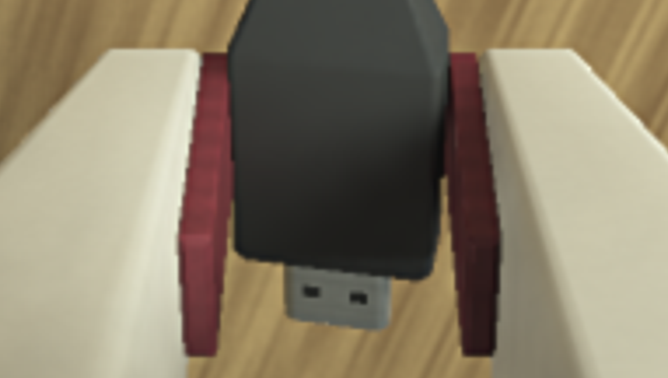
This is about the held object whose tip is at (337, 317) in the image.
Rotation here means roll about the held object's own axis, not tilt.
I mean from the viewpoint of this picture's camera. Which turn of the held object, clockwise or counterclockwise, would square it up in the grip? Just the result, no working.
counterclockwise
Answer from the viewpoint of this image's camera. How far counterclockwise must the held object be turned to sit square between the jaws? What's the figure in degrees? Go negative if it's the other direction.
10
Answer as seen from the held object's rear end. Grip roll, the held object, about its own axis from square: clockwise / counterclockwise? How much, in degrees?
10° clockwise
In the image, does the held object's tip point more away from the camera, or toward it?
away
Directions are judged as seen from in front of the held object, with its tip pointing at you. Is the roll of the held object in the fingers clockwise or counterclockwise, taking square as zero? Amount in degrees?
10° counterclockwise
